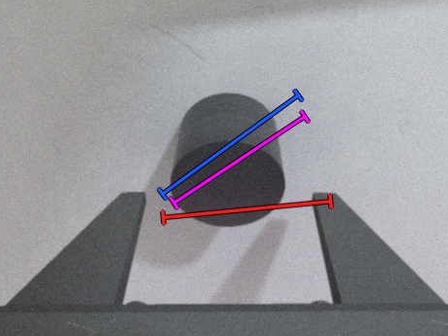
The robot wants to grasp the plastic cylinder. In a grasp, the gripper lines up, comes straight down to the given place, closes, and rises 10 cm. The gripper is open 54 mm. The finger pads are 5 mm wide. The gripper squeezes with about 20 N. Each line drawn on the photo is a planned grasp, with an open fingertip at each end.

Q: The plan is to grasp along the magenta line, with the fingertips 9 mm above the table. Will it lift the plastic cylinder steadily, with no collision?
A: Yes.
